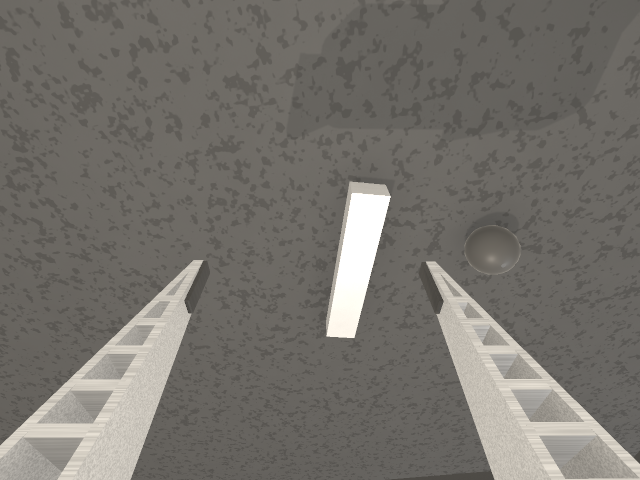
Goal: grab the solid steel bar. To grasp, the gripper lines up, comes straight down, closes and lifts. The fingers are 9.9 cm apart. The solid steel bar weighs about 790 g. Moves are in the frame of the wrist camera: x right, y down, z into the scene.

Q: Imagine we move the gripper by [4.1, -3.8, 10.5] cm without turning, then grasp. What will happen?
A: It swings in the fingers, since they grip too far from its center of mass.

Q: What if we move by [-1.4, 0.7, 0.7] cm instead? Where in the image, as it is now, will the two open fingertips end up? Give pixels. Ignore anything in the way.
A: [186, 278] and [387, 279]

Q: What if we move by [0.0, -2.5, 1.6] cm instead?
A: [219, 215] and [410, 216]

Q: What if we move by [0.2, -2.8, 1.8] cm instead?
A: [224, 209] and [412, 210]

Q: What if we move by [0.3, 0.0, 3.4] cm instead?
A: [234, 261] and [405, 262]

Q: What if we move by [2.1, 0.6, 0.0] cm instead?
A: [253, 279] and [463, 280]

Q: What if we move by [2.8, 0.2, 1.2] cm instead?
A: [272, 268] and [466, 269]

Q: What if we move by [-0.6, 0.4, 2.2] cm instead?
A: [213, 270] and [396, 270]
